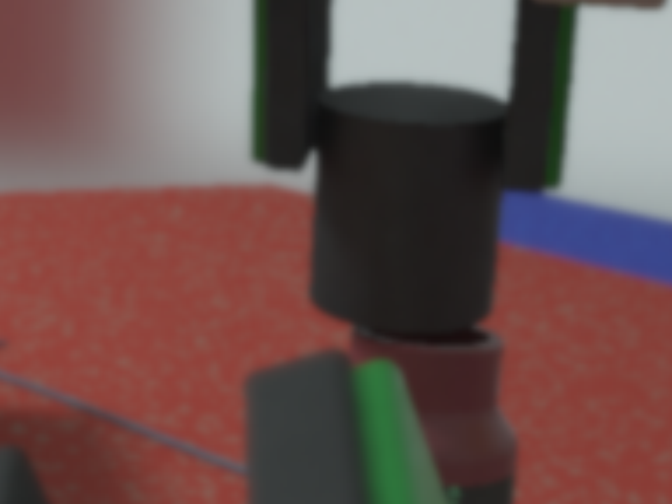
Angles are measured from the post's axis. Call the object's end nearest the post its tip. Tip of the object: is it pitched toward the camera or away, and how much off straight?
Away, 8°
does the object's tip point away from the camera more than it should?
yes
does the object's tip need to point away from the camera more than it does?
no
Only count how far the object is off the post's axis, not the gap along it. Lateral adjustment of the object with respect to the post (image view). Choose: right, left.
Right
